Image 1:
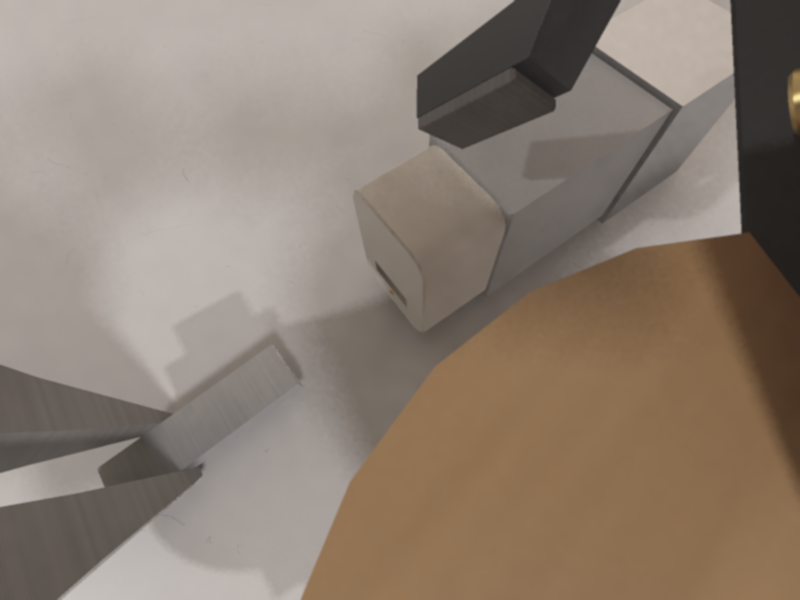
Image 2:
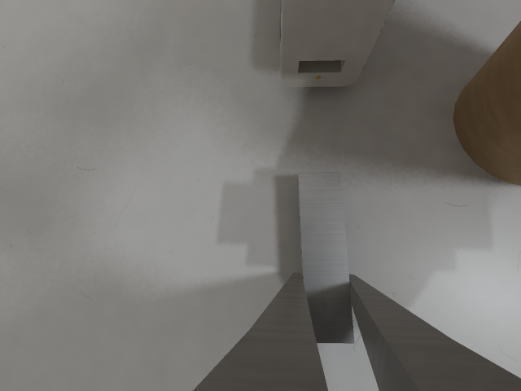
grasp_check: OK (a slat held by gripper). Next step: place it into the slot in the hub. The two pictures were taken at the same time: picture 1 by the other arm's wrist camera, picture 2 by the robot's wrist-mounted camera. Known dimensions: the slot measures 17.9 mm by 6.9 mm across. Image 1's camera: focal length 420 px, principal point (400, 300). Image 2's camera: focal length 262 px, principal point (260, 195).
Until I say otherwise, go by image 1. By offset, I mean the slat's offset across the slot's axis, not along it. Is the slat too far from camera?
Yes
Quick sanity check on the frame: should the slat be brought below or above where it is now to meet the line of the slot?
Above
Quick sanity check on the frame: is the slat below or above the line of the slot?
Below
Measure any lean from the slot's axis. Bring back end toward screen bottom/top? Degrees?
Toward screen top, 2.8°
